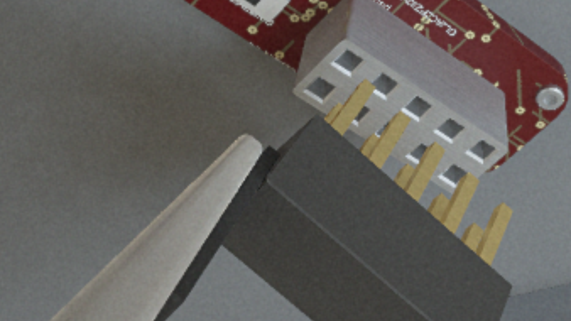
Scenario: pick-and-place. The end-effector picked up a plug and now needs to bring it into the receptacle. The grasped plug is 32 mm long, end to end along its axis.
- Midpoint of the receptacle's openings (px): (403, 121)
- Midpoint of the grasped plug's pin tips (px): (422, 160)
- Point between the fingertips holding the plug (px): (354, 271)
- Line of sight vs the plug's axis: 45.0 degrees
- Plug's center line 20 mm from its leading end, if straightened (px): (417, 248)
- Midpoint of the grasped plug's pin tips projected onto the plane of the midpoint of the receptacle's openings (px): (424, 110)
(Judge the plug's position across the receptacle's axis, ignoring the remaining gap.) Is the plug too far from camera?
No
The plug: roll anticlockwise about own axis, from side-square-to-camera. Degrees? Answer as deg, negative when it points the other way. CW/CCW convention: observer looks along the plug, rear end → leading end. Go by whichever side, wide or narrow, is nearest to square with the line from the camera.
-16.6
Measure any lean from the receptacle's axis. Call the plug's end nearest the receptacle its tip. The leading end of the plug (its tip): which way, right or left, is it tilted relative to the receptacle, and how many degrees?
Right, 18.9°
